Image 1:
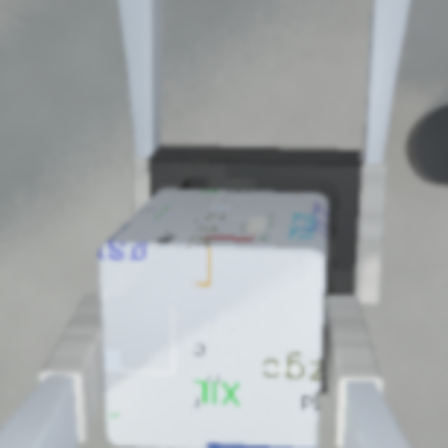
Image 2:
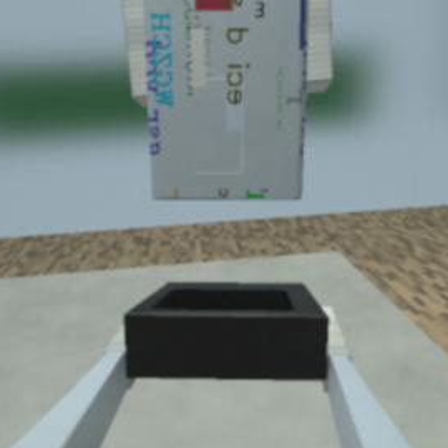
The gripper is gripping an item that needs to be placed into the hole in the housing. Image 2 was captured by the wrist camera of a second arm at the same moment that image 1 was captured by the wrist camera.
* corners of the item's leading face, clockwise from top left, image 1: (157, 190), (325, 195), (318, 355), (160, 347)
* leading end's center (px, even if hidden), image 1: (239, 274)
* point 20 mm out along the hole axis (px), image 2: (225, 223)
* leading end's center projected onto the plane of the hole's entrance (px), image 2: (230, 301)
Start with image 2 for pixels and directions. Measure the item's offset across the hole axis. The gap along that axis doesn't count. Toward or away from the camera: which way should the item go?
Away from the camera
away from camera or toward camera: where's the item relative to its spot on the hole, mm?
toward camera, 4.5 mm
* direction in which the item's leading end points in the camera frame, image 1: [0.11, -0.32, 0.94]
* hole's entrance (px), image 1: (258, 254)
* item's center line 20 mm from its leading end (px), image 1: (227, 306)
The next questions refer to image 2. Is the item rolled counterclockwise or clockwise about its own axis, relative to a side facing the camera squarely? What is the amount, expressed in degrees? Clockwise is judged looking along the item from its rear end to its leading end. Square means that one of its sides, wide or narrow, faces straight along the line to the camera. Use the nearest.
3 degrees clockwise
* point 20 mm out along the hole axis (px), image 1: (249, 284)
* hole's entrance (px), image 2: (225, 298)
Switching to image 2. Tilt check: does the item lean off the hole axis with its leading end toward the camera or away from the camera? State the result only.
away
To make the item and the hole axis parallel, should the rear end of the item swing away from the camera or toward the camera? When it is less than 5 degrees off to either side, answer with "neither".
neither
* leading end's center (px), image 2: (230, 198)
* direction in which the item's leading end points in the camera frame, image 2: [0.00, 0.96, 0.27]
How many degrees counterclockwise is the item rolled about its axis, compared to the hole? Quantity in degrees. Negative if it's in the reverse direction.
0
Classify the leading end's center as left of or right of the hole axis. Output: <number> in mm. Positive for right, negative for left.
1.1
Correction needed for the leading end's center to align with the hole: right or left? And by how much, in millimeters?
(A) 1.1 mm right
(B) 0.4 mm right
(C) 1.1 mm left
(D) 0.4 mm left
C
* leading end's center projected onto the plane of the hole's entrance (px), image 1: (252, 235)
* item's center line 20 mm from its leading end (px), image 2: (229, 112)
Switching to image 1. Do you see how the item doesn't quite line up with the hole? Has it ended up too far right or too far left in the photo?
It's ended up too far left.
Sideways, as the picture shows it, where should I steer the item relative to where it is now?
Further right
